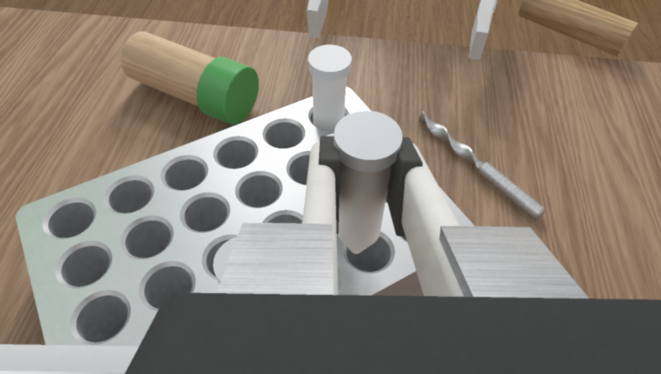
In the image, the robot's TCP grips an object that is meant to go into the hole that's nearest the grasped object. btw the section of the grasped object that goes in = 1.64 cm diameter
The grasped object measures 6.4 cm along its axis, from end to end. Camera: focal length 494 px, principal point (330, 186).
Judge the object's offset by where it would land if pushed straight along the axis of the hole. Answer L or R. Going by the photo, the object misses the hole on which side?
L
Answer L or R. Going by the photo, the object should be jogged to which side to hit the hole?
R
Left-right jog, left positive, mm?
-5.1 mm
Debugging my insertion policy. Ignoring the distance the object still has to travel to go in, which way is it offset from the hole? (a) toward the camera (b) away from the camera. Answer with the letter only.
a
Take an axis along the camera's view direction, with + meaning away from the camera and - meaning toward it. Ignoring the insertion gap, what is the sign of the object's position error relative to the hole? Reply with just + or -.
-
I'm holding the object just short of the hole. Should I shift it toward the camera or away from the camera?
I should shift it away from the camera.
